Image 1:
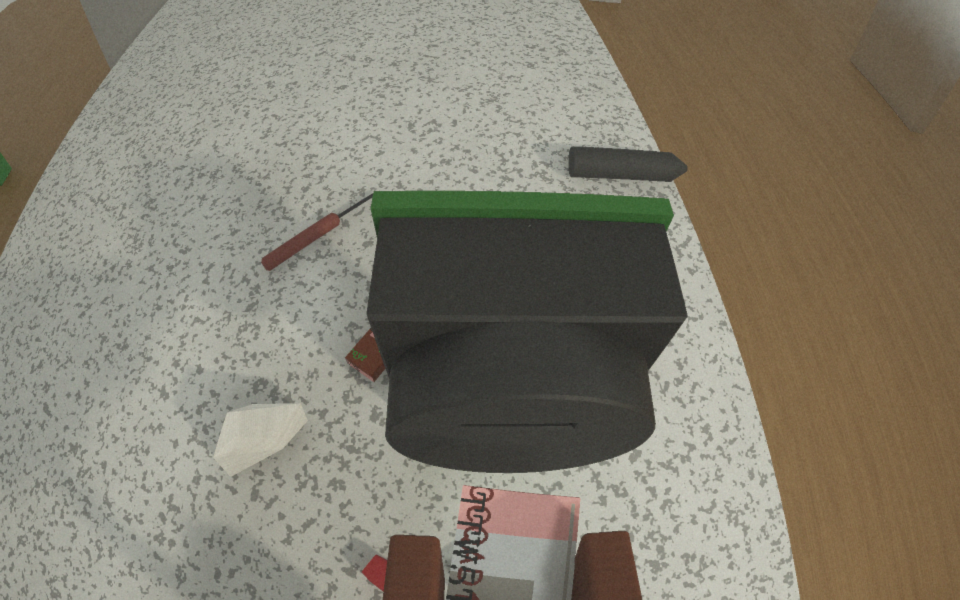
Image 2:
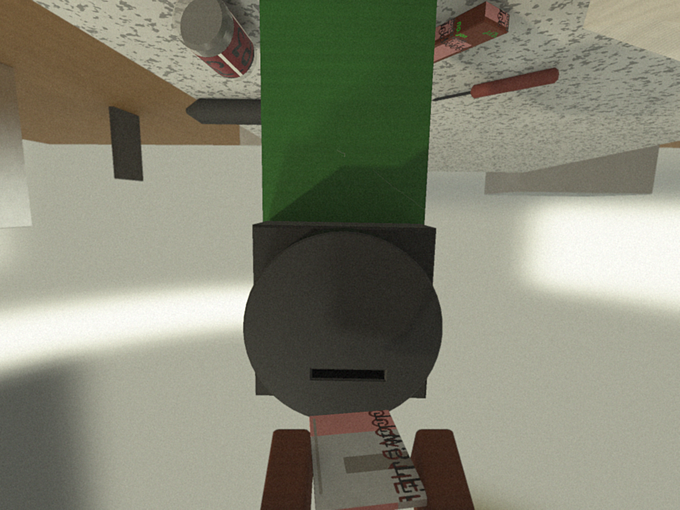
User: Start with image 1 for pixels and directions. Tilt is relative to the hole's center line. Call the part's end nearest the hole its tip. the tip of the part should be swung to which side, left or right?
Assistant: left

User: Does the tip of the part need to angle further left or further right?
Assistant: Further left

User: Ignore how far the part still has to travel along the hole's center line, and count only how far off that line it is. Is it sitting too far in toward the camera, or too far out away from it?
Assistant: Too far in toward the camera

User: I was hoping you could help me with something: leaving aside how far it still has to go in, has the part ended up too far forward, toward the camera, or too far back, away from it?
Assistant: forward
